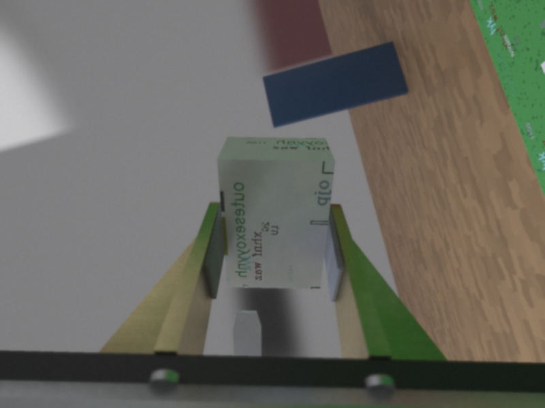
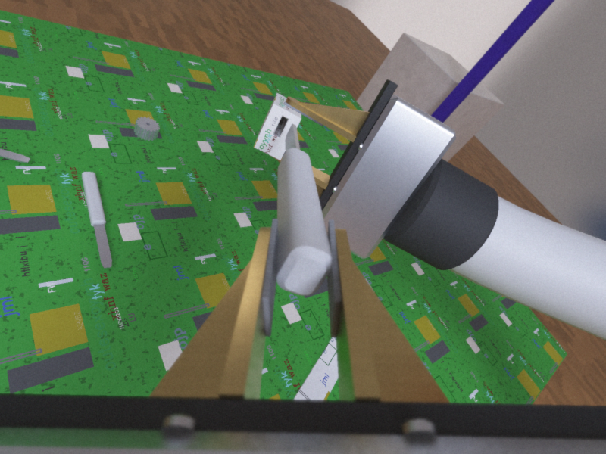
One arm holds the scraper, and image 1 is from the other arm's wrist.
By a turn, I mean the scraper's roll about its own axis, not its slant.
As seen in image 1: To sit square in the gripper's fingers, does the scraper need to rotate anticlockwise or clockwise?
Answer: Clockwise

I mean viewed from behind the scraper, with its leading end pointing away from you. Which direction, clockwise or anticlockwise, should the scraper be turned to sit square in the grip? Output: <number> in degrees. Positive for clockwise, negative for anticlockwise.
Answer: -25.9

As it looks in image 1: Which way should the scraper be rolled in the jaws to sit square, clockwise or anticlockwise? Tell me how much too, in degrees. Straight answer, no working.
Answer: 25.9 degrees clockwise

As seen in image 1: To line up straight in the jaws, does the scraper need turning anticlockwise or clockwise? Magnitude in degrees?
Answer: 25.9 degrees clockwise
